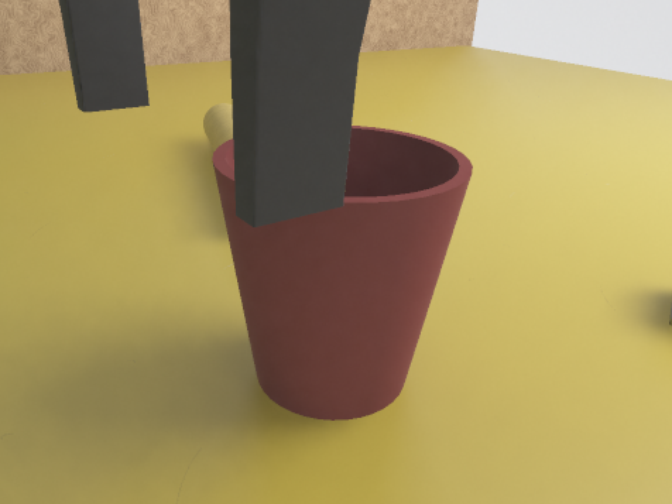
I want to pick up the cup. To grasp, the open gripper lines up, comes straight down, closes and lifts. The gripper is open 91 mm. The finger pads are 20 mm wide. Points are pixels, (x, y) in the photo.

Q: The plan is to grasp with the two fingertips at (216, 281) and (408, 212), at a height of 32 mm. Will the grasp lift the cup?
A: No
